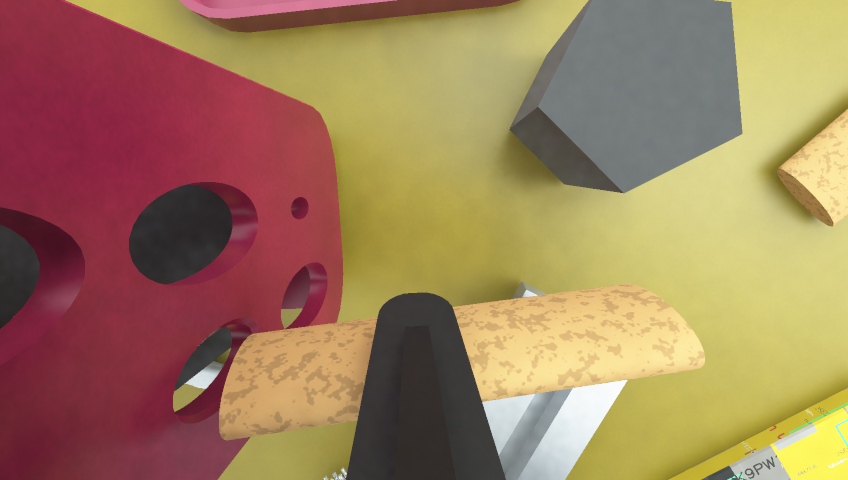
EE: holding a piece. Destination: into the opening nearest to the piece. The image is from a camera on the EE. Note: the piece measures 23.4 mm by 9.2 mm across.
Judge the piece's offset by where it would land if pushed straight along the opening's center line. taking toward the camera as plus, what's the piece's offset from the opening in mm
+1 mm
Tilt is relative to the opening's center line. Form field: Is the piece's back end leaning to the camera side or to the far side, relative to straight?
The back end leans 8° to the far side.
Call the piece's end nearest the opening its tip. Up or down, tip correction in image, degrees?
Up 7°
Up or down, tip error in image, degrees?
Down 7°
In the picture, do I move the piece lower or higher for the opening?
Move it higher in the picture.
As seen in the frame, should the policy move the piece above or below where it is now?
Above
